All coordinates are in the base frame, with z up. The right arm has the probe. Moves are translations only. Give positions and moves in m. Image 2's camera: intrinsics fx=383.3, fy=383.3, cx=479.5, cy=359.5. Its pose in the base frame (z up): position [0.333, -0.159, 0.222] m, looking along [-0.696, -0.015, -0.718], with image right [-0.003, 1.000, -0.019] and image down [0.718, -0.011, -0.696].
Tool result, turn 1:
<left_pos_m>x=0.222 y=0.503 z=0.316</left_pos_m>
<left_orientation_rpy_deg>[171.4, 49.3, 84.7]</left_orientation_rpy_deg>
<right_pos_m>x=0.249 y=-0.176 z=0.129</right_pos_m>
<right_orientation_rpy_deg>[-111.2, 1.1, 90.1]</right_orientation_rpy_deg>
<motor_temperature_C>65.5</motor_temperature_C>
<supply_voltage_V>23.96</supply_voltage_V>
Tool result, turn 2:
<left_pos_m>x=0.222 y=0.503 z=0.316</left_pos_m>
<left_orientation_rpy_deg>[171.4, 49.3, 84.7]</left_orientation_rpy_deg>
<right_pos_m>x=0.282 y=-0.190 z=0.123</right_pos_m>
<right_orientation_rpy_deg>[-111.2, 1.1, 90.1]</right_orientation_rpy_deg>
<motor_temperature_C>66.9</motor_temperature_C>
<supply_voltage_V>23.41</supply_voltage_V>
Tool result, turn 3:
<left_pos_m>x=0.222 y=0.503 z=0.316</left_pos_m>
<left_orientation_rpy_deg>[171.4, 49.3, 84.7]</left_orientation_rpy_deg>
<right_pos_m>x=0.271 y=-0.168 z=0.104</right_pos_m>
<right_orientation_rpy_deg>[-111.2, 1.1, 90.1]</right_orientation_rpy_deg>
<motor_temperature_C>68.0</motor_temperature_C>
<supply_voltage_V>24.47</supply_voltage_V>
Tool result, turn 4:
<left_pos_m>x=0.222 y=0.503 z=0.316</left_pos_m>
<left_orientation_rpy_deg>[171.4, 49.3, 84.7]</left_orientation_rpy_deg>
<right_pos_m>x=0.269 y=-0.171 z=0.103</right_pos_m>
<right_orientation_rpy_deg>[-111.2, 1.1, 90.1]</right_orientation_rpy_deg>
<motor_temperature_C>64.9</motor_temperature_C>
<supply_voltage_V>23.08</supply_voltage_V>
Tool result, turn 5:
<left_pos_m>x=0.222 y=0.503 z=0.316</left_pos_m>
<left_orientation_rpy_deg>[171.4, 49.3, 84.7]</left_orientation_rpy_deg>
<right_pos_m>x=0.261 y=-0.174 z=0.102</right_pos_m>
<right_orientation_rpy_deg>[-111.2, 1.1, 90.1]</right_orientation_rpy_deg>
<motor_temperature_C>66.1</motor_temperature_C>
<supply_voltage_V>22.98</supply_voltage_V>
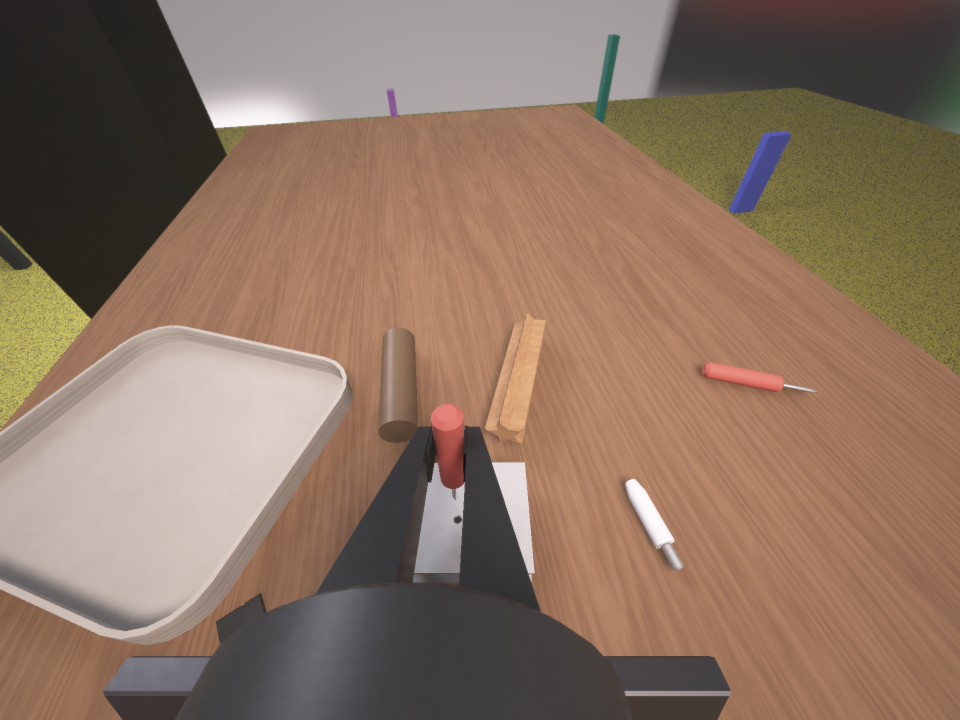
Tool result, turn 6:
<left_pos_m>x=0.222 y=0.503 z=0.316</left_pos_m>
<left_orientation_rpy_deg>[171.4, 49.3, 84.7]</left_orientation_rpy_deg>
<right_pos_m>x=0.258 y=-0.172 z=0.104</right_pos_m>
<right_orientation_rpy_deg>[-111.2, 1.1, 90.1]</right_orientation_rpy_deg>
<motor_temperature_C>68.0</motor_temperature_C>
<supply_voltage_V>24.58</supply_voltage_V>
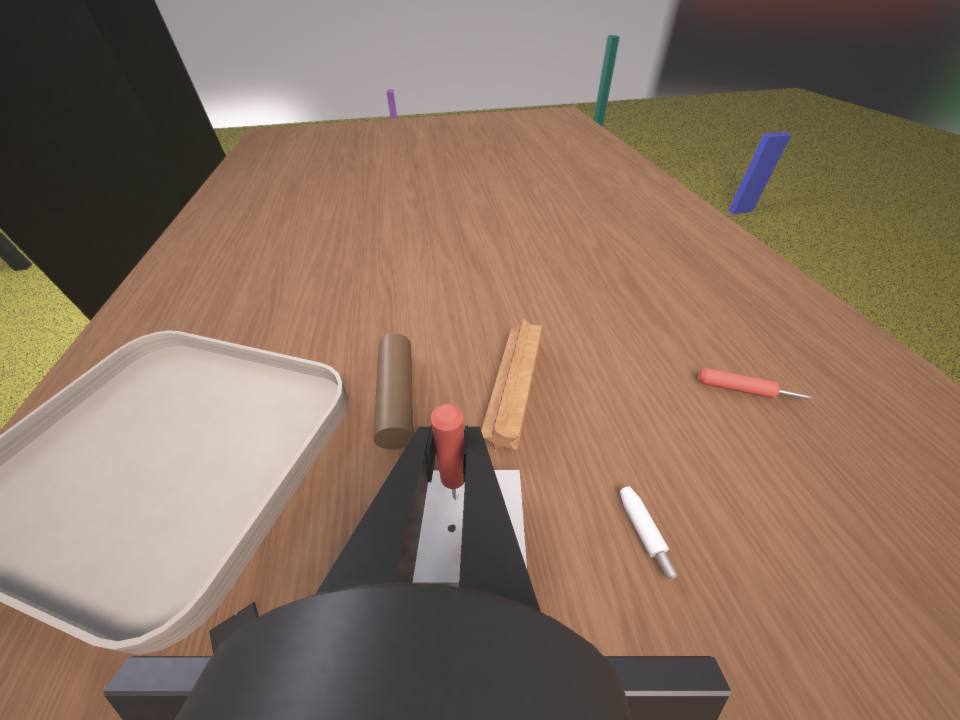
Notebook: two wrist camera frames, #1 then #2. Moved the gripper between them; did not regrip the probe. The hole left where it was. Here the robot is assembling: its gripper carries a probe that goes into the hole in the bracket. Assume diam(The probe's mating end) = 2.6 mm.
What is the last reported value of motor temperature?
68.0 C
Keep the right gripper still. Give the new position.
x=0.258 y=-0.172 z=0.104
